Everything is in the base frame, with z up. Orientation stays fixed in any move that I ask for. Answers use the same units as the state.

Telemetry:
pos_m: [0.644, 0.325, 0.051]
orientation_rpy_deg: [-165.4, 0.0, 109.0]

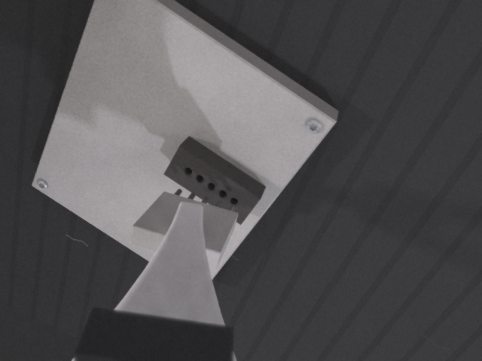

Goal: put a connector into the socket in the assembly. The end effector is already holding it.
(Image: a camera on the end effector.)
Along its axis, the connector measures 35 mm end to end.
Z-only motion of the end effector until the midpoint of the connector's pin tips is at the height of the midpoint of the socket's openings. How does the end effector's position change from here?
[0.000, 0.000, -0.007]
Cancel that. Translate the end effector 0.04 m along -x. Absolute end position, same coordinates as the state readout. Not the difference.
[0.604, 0.325, 0.051]
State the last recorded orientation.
[-165.4, 0.0, 109.0]
